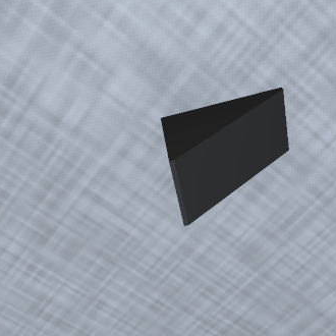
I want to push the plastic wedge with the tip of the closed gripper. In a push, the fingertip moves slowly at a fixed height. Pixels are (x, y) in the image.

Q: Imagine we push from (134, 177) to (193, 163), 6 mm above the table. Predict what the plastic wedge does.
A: It slides, and turns counterclockwise by about 20° (seen from above).
